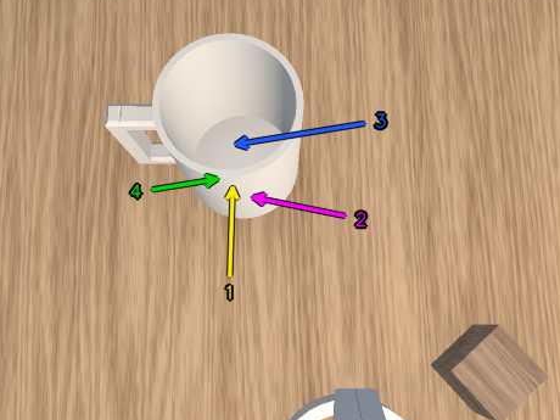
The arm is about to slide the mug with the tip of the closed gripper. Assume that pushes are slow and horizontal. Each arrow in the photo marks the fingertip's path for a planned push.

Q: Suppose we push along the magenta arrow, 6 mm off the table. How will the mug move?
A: It slides, and turns clockwise by about 15° (seen from above).
